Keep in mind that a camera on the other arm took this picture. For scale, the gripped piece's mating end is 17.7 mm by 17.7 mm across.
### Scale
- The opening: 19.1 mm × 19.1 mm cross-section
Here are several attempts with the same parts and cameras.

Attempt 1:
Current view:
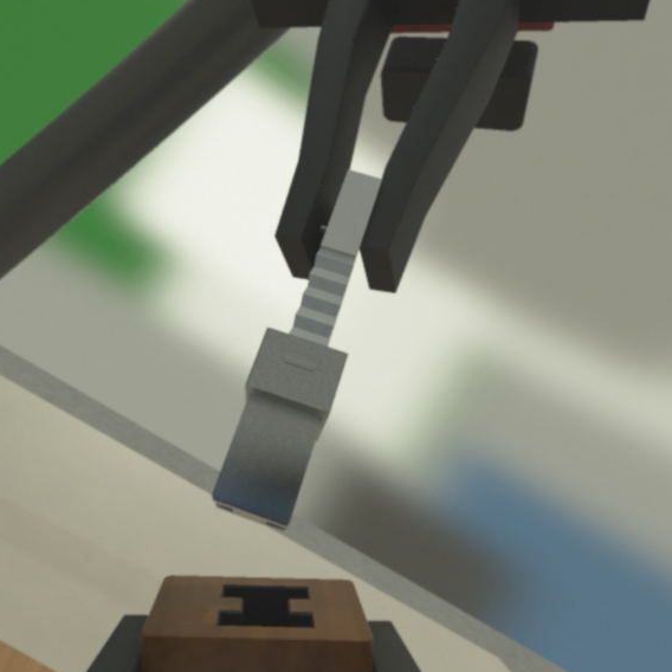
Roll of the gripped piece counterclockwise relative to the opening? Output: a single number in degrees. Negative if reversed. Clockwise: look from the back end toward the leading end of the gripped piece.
-3
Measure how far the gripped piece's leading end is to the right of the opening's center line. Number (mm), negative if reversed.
-4
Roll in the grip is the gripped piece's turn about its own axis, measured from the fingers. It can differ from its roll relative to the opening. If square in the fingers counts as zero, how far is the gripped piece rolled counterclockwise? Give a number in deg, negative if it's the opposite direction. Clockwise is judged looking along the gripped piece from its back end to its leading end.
18
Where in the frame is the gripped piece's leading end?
[249, 516]
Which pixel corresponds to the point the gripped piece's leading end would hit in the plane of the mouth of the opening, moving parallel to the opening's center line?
[247, 594]
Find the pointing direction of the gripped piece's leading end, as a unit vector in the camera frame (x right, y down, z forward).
[-0.33, 0.87, -0.37]

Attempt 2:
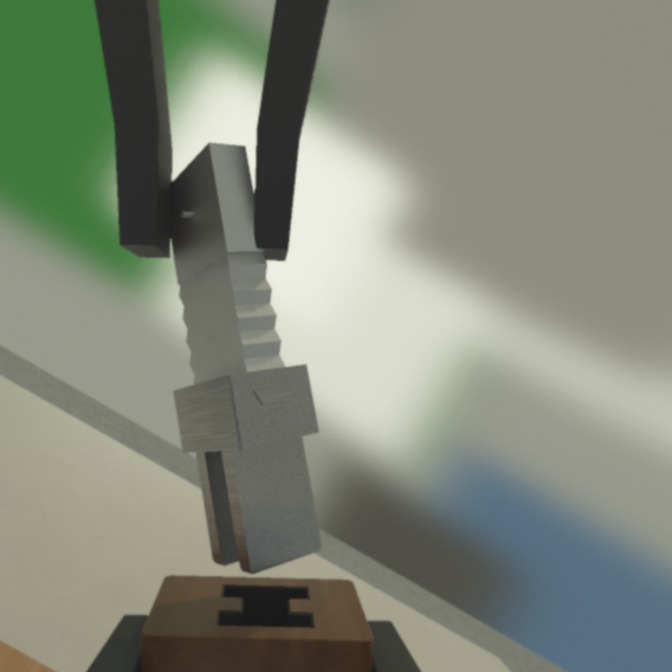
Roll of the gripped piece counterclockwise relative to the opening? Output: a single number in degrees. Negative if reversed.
31
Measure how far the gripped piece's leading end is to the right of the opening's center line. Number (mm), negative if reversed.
0
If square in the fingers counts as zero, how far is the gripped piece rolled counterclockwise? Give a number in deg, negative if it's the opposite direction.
31
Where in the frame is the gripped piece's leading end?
[266, 557]
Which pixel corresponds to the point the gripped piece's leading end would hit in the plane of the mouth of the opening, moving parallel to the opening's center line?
[265, 604]
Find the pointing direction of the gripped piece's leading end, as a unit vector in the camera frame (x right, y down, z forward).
[0.17, 0.98, -0.13]

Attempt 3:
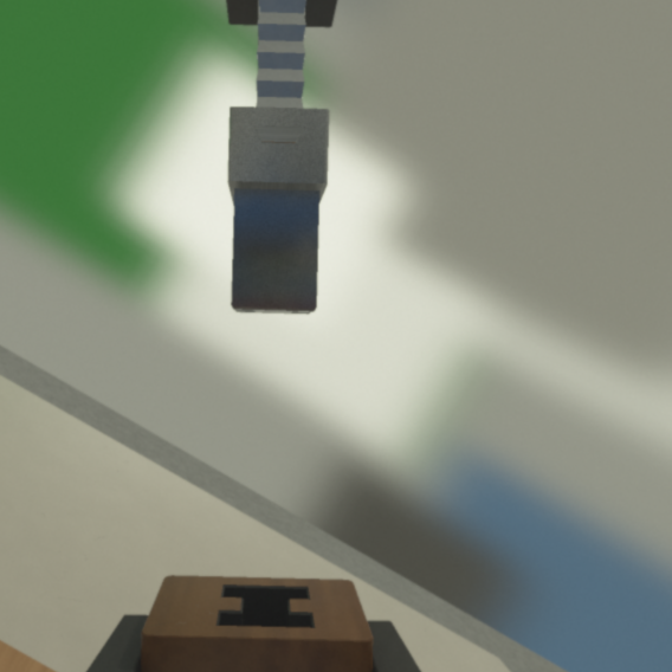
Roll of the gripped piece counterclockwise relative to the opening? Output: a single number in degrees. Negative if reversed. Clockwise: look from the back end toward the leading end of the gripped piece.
0
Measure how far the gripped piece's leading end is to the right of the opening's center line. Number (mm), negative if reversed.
0
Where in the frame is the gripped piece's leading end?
[273, 312]
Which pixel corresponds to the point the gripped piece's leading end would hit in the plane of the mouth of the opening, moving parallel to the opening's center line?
[265, 604]
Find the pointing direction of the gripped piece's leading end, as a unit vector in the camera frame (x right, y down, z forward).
[-0.03, 1.00, -0.02]

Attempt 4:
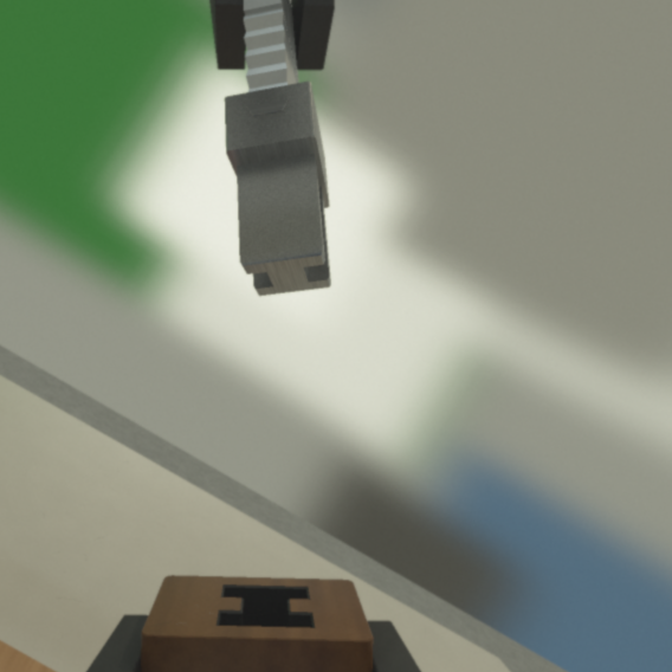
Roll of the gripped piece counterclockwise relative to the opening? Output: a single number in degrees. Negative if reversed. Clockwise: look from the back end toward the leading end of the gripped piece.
-12
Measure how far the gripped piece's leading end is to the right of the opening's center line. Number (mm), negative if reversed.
3
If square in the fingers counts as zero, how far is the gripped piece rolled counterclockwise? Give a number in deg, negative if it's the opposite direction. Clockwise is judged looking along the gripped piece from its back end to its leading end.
-14
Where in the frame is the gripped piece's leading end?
[288, 277]
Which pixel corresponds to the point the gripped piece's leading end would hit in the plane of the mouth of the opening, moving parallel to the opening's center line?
[279, 602]
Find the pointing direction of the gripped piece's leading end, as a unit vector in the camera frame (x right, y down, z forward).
[0.05, 0.94, -0.35]

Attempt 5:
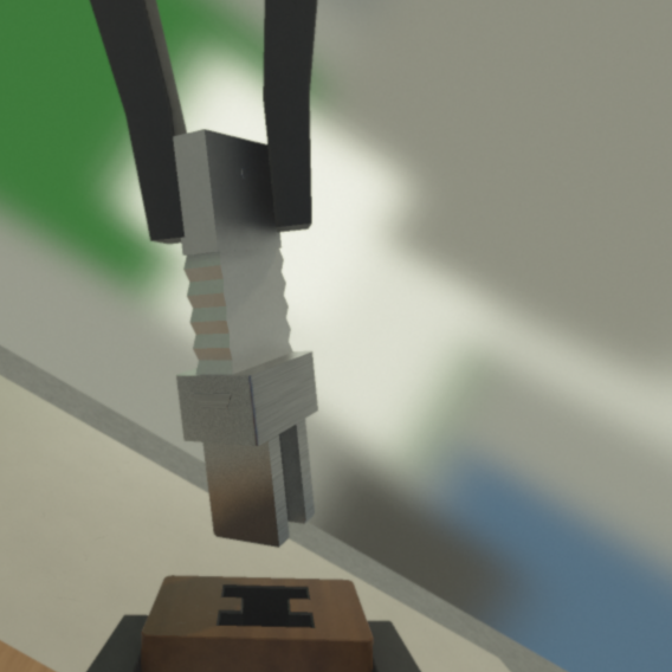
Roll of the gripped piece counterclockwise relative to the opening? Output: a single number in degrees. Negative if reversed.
-31
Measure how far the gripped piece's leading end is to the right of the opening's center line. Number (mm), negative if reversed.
0
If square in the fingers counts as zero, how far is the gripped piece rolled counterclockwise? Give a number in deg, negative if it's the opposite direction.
-29
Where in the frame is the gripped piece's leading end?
[265, 526]
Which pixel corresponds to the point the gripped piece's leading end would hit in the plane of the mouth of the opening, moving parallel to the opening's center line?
[264, 582]
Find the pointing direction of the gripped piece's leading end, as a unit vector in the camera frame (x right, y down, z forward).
[0.10, 0.99, 0.10]

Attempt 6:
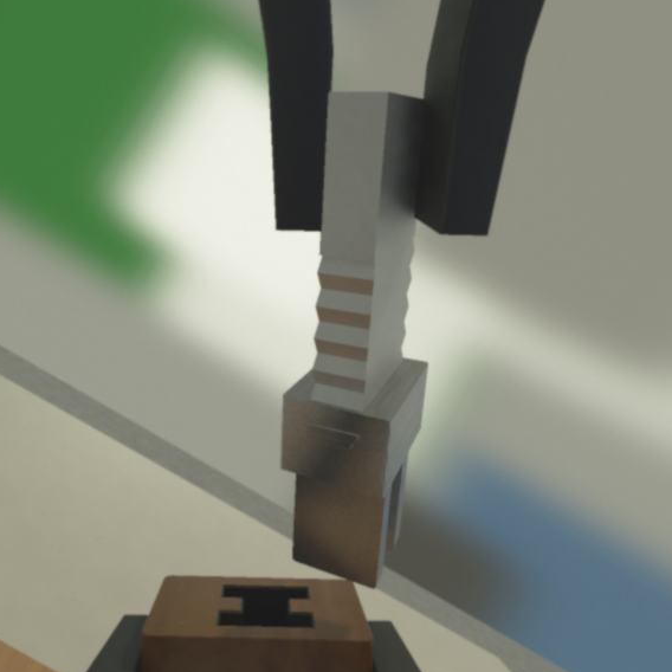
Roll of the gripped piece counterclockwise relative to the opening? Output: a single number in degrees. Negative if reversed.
-26
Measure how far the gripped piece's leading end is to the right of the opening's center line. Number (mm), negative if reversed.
17
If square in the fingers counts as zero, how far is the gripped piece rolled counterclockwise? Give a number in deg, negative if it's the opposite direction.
-26
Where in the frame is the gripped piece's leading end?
[346, 549]
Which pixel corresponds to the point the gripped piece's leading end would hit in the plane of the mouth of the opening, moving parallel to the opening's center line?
[345, 615]
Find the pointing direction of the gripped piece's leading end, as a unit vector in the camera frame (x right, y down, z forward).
[-0.02, 0.95, 0.32]

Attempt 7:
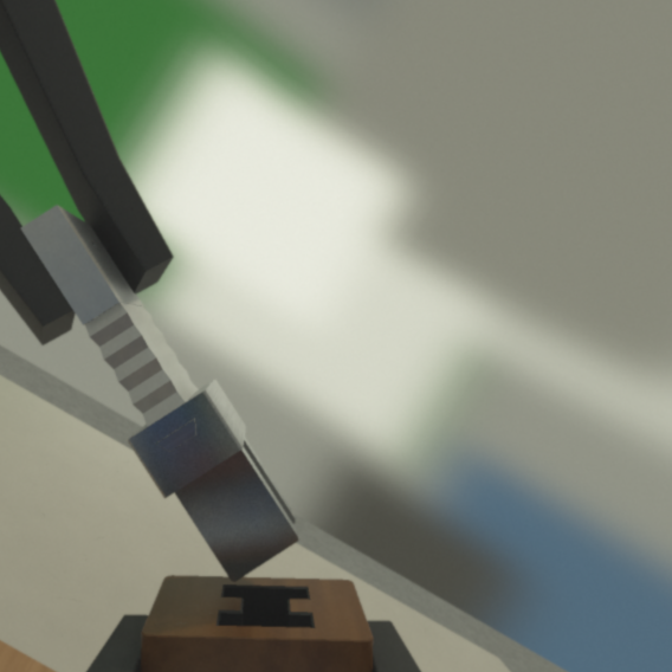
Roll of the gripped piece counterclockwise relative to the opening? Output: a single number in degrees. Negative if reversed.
0
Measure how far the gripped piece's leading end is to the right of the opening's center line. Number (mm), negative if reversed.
0
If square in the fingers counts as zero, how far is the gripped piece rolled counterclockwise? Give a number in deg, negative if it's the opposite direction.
-24
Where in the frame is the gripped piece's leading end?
[266, 547]
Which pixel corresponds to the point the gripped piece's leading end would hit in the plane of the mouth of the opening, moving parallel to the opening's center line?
[265, 584]
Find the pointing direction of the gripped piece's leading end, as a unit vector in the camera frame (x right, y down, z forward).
[0.54, 0.84, 0.00]
